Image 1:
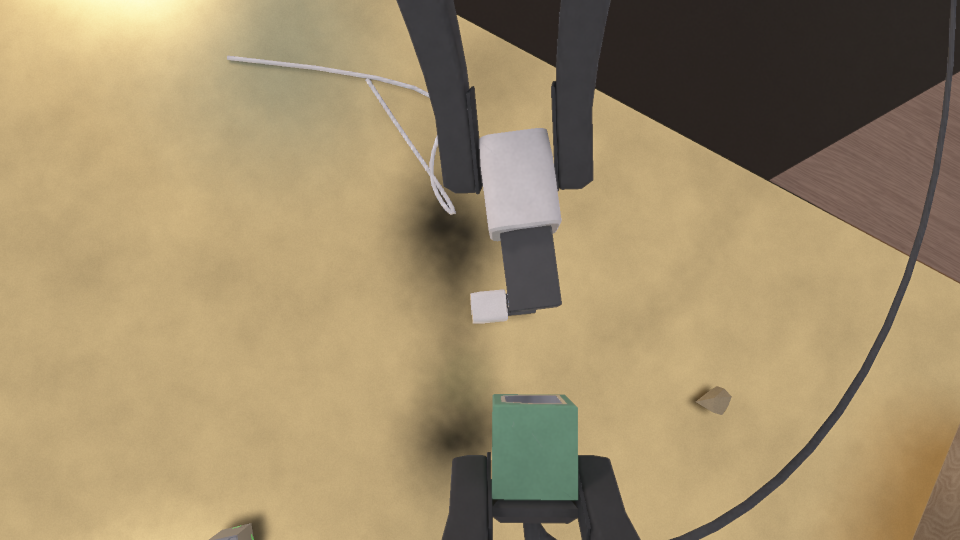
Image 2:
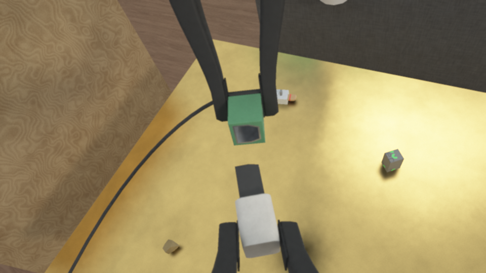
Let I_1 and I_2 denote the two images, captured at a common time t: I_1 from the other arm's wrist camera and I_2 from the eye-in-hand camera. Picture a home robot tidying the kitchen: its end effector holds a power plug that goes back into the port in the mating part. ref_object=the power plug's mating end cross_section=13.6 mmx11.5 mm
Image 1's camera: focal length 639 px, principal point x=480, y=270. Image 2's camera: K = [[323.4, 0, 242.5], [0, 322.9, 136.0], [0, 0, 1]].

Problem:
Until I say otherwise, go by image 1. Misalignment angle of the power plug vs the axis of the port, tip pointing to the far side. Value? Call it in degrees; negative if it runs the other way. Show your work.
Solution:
Tip at x=534, y=309
30 mm back along its center line: x=518, y=181
If it were straight, that would be at x=534, y=179
The difference has a component of 0.3 px to the far side
At about 0.93 px/mm, that's 0.3 / 0.93 = 0.3 mm
Its back end leans asin(0.3 / 30) = 1° that way, so its tip points to the near side
Answer: -1
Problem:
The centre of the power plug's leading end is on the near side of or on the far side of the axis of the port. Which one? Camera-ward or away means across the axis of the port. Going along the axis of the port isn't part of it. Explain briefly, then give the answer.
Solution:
Image 1: tip at x=534, y=309, port at x=532, y=399
Image 2: tip at x=247, y=171, port at x=247, y=134
Let g be the gap along the axis, d the offset away from image 1's camera, and s the offset to the right in image 1
s ≈ 0.5 mm
In image 1 it looks 20.2 mm out along the axis: 0.99 g + 0.12 d = 20.2
In image 2 it looks 18.4 mm out along the axis: 0.8 g + 0.6 d + 0.02 s = 18.4
Solving: g = 19.9 mm, d = 4.1 mm
Answer: far side
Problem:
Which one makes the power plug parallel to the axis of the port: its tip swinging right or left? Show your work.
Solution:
Tip at x=534, y=309
30 mm back along its center line: x=518, y=181
If it were straight, that would be at x=534, y=179
The difference has a component of 16.9 px left
At about 4.31 px/mm, that's 16.9 / 4.31 = 3.9 mm
Its back end leans asin(3.9 / 30) = 7° that way, so its tip points right
Answer: left
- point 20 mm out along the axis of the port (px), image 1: x=532, y=308
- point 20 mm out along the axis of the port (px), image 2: x=248, y=166
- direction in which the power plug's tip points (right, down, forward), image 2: [-0.15, -0.79, 0.59]
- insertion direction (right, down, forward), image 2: [-0.02, -0.80, 0.60]
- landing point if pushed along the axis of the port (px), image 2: x=246, y=138
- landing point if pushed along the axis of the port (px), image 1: x=534, y=397
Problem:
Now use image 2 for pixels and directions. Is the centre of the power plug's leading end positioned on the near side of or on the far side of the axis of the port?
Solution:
far side
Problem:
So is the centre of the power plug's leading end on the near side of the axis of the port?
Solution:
no
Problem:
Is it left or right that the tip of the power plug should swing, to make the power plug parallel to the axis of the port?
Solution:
right
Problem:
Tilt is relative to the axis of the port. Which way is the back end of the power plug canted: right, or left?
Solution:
It's canted right.
